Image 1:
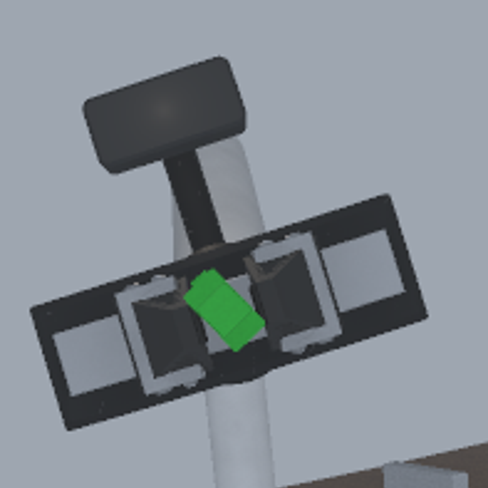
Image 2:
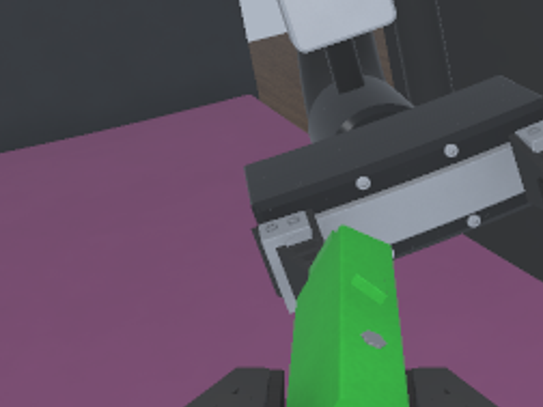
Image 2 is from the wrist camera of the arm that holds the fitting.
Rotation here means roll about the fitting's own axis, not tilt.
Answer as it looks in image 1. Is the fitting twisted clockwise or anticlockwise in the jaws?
Anticlockwise
